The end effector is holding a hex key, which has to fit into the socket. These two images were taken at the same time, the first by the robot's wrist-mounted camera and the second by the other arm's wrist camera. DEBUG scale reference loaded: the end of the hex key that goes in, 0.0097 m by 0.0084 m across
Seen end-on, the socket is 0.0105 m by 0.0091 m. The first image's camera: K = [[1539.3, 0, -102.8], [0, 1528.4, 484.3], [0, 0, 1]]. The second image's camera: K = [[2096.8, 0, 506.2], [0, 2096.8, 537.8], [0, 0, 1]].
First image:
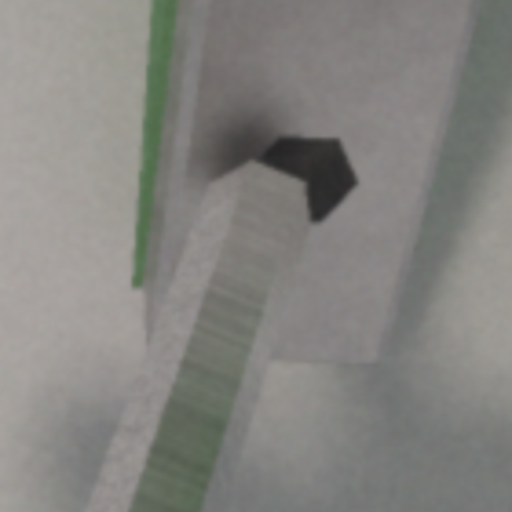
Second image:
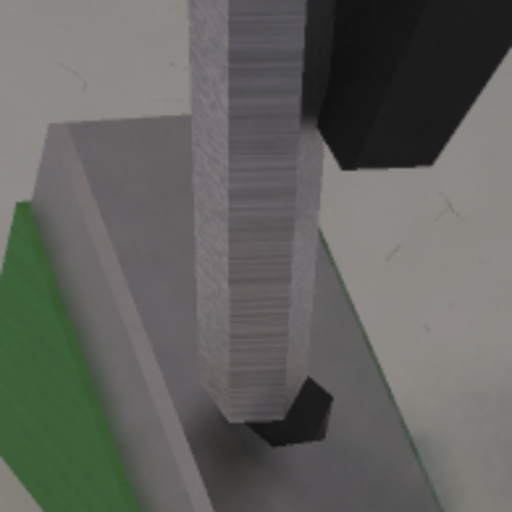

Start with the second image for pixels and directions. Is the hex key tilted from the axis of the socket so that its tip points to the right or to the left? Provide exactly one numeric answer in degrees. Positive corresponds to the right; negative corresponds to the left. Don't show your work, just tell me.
8

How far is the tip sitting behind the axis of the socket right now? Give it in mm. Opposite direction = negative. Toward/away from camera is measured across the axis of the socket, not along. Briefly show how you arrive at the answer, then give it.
The second image: tip at (253, 382), socket at (282, 404)
The first image: tip at (260, 201), socket at (300, 181)
Let g be the gap along the axis, d the offset away from the second image's camera, and s the offset to the right in the second image
s ≈ -3.3 mm
In the second image it looks 0.8 mm out along the axis: 0.63 g + 0.78 d + 0.01 s = 0.8
In the first image it looks 1.0 mm out along the axis: 0.55 g - 0.48 d + 0.68 s = 1.0
Solving: g = 4.0 mm, d = -2.2 mm
=> -2.2

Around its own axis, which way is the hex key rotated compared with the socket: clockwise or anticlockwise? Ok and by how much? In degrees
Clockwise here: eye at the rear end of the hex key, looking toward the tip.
14° clockwise

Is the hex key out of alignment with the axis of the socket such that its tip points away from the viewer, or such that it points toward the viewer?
Away
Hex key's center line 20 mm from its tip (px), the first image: (209, 353)
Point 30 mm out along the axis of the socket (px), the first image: (340, 394)
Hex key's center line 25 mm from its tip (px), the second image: (256, 245)
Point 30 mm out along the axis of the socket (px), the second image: (370, 192)
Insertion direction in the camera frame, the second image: [-0.33, 0.53, 0.78]
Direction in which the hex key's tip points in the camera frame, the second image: [-0.12, 0.37, 0.92]
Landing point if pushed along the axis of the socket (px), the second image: (243, 407)
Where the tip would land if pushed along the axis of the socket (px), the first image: (257, 177)
